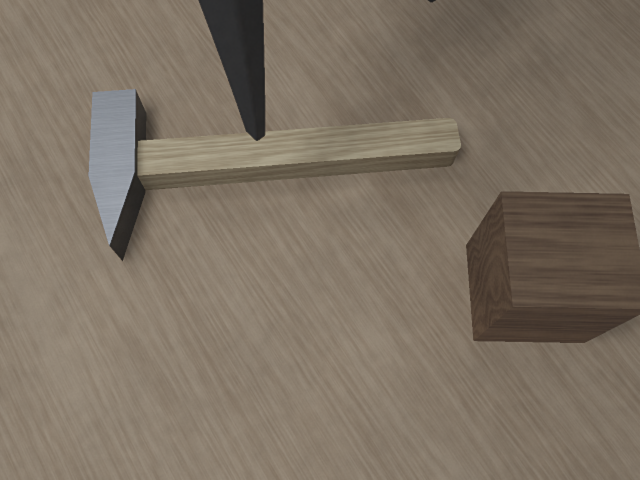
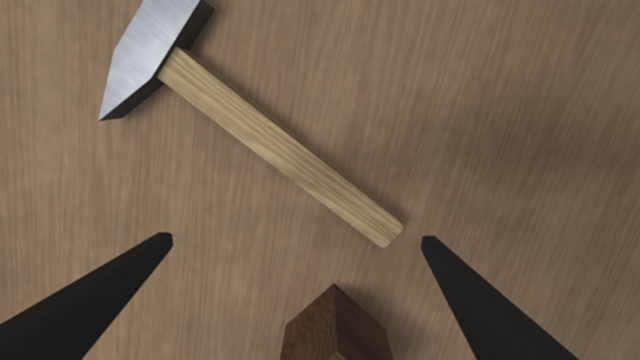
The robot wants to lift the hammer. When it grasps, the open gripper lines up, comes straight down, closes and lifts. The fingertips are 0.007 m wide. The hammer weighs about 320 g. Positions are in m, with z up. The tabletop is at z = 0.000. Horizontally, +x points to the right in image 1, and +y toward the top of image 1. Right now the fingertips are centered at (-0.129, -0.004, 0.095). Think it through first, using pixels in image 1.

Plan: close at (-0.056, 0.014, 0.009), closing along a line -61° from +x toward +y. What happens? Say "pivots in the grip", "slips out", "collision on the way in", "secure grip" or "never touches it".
Open fingertips: (424, 71) and (520, 203)
Their height above the table: 0.009 m
Way in: clear.
Between the pads: nothing. They close 0.003 m to the side of it.
Answer: never touches it
